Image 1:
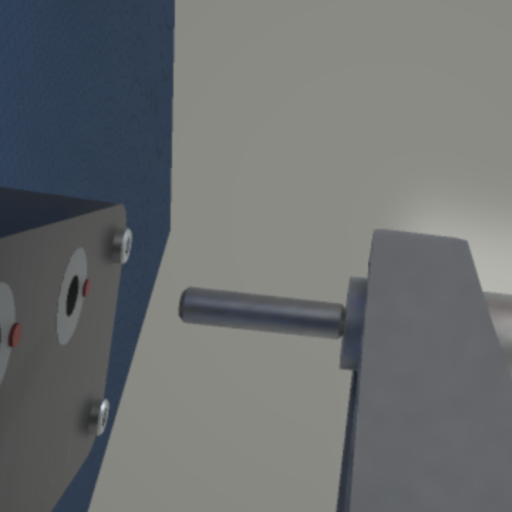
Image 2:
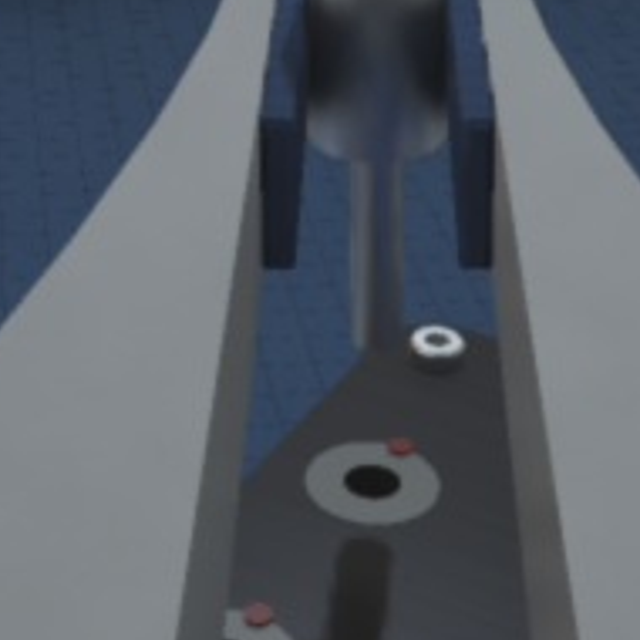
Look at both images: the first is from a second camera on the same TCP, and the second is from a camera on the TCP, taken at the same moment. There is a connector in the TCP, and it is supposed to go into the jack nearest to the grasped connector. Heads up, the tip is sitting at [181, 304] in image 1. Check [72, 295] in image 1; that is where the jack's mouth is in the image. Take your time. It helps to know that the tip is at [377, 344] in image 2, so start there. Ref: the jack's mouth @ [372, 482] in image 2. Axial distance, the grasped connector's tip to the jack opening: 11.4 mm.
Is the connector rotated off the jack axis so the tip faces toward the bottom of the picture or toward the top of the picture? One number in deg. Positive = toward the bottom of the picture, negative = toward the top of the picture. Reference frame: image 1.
1
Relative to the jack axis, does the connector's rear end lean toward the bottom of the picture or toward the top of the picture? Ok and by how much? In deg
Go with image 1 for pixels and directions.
up, 1°
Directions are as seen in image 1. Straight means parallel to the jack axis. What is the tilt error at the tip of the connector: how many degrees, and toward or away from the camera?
5° away from the camera
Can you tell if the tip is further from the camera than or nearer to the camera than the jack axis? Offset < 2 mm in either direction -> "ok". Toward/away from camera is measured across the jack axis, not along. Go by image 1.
ok
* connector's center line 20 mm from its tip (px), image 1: [362, 324]
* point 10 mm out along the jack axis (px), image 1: [167, 307]
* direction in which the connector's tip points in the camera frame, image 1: [-0.99, -0.12, -0.07]
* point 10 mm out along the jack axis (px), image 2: [380, 364]
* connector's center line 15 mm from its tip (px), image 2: [377, 166]
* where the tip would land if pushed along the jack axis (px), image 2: [368, 477]
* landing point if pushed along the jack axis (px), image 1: [73, 290]
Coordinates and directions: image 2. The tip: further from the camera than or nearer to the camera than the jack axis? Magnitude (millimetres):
further, 0.5 mm
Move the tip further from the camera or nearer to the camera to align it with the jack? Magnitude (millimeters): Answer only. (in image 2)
nearer, 0.5 mm
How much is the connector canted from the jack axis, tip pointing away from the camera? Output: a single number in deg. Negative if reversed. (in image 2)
3
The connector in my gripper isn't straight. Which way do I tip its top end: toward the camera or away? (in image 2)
Away from the camera.
